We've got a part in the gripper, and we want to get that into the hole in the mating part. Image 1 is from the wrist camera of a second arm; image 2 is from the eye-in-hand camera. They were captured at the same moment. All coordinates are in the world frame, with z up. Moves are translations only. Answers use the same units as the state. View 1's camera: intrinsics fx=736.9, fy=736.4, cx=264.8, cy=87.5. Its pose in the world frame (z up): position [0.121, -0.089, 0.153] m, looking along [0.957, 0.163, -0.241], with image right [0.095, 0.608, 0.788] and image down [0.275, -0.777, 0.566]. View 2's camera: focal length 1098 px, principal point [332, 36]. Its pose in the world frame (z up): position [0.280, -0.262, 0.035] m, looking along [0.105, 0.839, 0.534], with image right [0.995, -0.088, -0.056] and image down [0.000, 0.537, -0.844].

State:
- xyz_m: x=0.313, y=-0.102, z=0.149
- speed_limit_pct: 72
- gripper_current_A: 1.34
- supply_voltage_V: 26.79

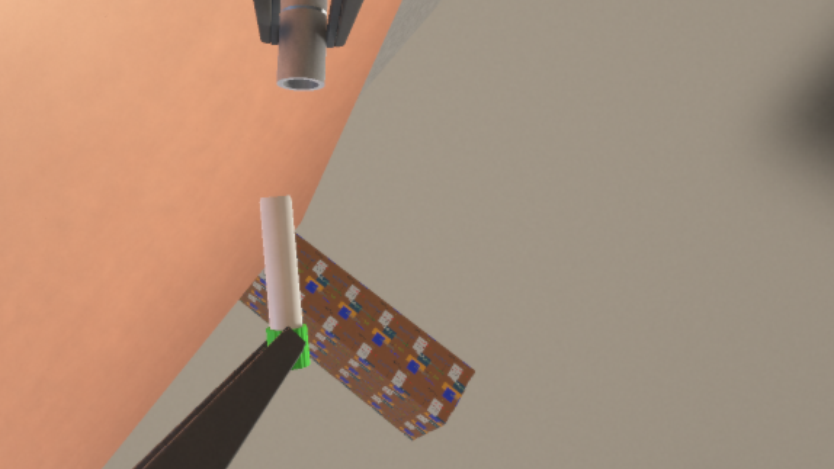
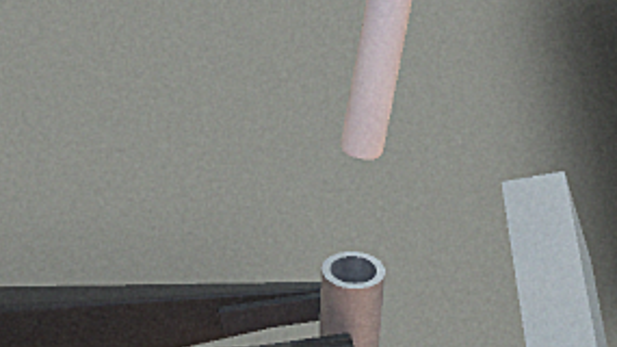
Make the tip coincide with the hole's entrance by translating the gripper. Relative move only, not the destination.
x=0.001, y=0.028, z=-0.013

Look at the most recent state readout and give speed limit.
72%

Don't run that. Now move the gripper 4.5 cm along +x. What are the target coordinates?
x=0.358, y=-0.102, z=0.149
